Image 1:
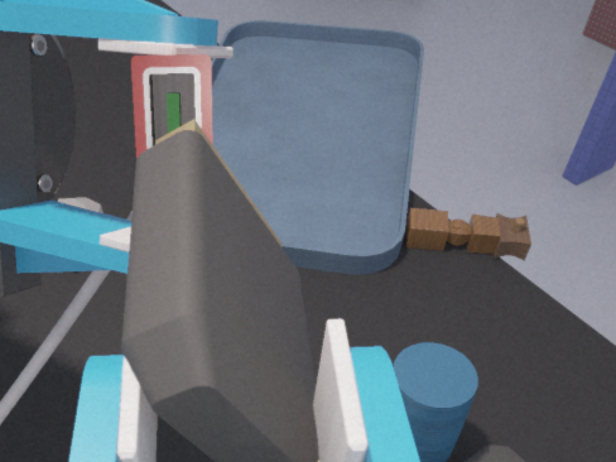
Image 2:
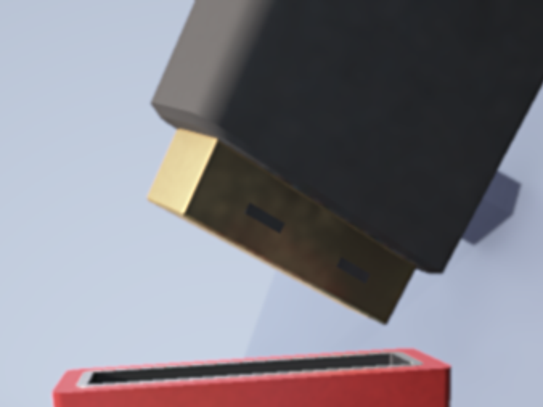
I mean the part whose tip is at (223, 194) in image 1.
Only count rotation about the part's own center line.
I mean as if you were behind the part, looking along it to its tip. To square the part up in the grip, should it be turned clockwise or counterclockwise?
clockwise
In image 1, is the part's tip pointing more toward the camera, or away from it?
away
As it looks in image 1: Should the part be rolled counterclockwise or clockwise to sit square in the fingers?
clockwise
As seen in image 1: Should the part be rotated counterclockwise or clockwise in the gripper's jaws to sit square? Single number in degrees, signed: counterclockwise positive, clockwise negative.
-30
